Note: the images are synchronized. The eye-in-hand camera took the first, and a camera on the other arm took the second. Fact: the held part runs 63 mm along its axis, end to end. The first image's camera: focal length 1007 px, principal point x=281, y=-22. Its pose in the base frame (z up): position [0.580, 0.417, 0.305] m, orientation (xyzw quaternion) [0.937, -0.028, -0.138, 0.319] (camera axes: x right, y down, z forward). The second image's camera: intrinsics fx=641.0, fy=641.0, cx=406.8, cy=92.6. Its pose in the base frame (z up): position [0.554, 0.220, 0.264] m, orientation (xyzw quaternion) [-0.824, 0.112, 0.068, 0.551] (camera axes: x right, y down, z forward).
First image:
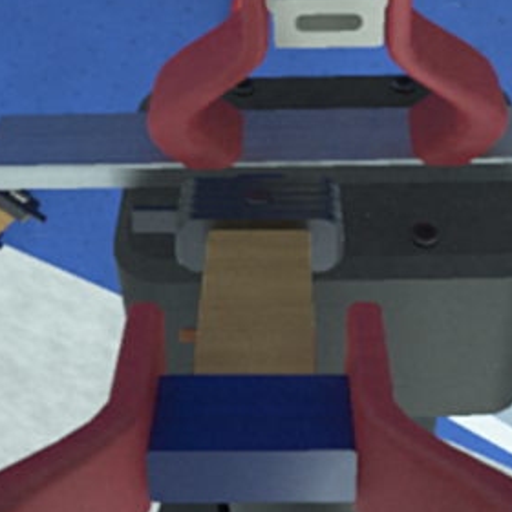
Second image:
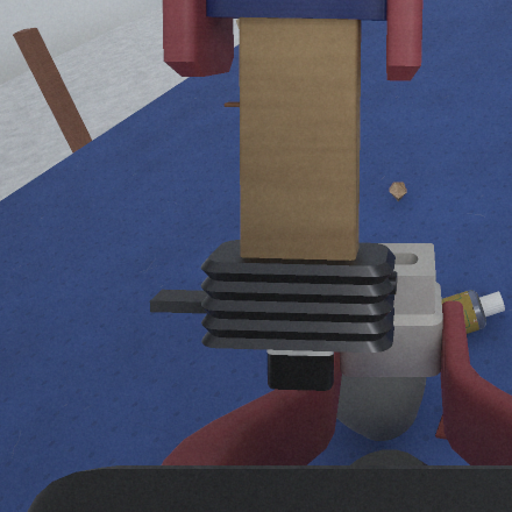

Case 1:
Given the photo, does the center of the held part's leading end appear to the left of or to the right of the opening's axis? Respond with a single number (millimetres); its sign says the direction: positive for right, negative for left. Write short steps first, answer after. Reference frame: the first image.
Tip at x=261, y=179, opening at x=328, y=22
Gap along the axis ≈ 2.8 mm
Pushed straight in, it lands at x=261, y=167
Its miss has a component of 67.5 px left
Scale that way ≈ 6.13 px/mm
Offset = 67.5 / 6.13 = 11.0 mm
Answer: -11.0
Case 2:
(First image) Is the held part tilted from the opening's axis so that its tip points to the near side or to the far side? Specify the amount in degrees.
far side, 18°
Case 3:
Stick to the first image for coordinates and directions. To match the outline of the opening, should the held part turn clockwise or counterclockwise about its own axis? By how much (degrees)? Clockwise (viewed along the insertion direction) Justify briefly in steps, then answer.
Across its tip, its midline runs from x=235, y=179 to x=286, y=179
Matched to the opening, that would run from x=235, y=180 to x=286, y=178
So it's rolled about 2° clockwise
Answer: counterclockwise, 2°
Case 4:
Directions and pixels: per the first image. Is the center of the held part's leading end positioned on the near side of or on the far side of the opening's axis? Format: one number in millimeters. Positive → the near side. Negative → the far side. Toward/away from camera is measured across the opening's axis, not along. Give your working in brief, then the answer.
The first image: tip at x=261, y=179, opening at x=328, y=22
The second image: tip at x=300, y=385, opening at x=390, y=258
Let g be the gap along the axis, d the offset away from the first image's camera, and s the offset to the right in the first image
s ≈ -11.0 mm
In the first image it looks 26.2 mm out along the axis: 0.64 g + 0.76 d + 0.04 s = 26.2
In the second image it looks -16.9 mm out along the axis: 0.8 g - 0.6 d - 0.03 s = -16.9
Solving: g = 2.9 mm, d = 32.6 mm
Answer: -32.6
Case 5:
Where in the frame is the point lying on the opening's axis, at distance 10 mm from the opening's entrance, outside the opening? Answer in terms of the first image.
x=330, y=67
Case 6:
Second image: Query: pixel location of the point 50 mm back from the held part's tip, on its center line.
x=301, y=26
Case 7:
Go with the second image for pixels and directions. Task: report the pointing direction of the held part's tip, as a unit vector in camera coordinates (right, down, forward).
[-0.02, 1.00, 0.09]
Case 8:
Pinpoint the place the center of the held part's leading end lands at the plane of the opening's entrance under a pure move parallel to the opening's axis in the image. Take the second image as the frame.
x=301, y=400
